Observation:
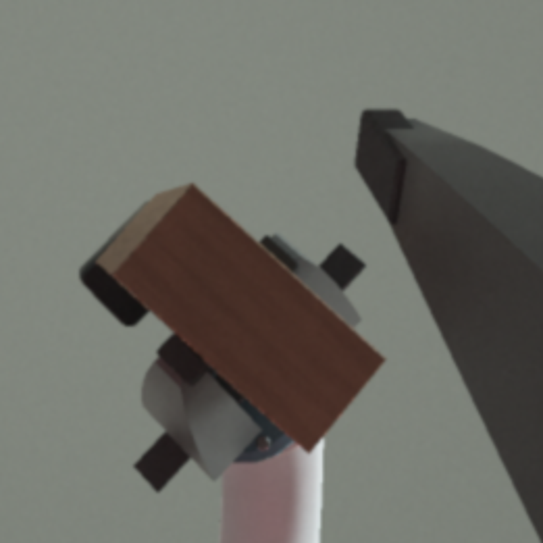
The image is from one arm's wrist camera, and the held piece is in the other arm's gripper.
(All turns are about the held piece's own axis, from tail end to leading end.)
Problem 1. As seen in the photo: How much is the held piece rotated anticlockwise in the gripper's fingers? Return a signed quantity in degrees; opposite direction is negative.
+3
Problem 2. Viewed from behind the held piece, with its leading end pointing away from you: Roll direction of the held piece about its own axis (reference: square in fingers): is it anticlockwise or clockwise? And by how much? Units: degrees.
Clockwise, 3°
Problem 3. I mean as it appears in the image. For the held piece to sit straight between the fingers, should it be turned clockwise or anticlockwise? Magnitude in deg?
Clockwise, 3°
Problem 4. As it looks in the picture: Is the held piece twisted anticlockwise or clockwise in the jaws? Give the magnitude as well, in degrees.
Anticlockwise, 3°
